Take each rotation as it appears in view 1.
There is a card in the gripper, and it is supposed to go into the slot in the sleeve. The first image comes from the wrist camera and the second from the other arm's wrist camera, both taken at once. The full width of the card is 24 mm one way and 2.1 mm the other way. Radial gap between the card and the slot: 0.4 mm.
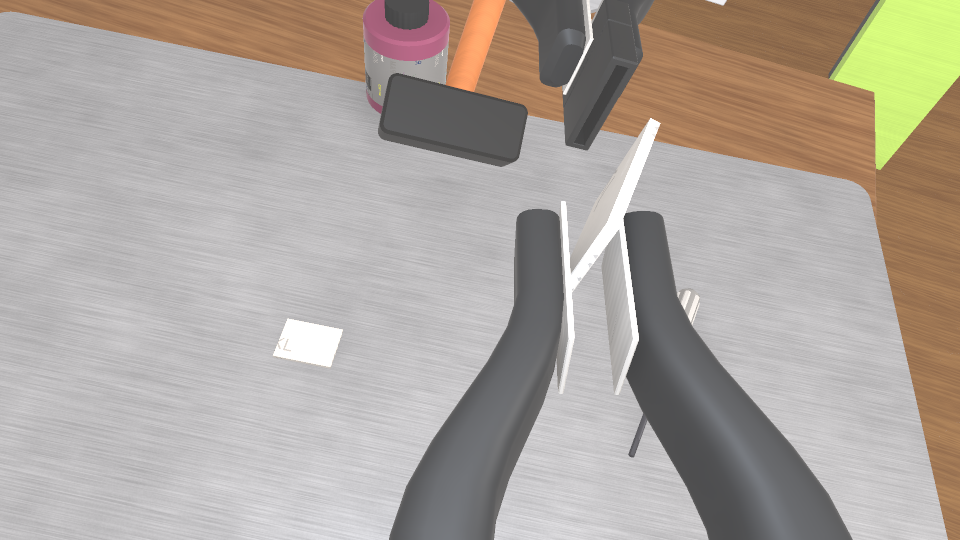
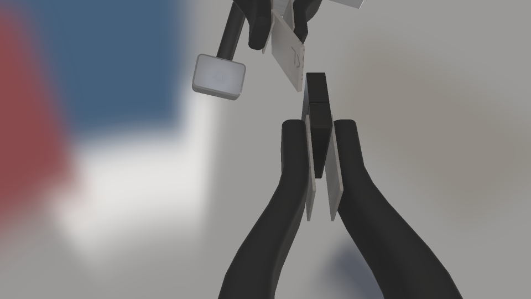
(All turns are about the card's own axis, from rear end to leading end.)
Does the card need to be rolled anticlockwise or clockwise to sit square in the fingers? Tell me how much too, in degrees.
anticlockwise, 19°
